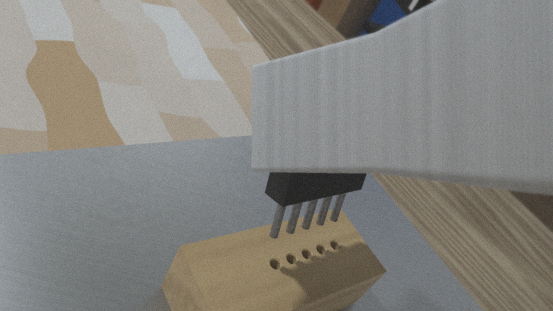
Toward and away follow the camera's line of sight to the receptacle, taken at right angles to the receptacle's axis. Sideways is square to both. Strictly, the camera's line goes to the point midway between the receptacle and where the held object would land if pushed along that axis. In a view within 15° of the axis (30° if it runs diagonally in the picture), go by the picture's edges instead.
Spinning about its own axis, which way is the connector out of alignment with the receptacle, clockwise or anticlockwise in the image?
It's out anticlockwise.

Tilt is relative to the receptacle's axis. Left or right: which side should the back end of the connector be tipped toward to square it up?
Right

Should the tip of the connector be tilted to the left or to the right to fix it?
The tip should be tilted to the left.

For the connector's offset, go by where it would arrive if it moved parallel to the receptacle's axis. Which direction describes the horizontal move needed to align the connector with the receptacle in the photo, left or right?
Right

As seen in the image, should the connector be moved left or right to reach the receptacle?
Right

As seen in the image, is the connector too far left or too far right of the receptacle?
Too far left

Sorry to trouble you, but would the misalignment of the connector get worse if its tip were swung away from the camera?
No

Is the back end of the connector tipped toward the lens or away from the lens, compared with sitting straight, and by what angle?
Away from the lens, 10°

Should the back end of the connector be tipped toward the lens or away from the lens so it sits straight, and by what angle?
Toward the lens, 10°
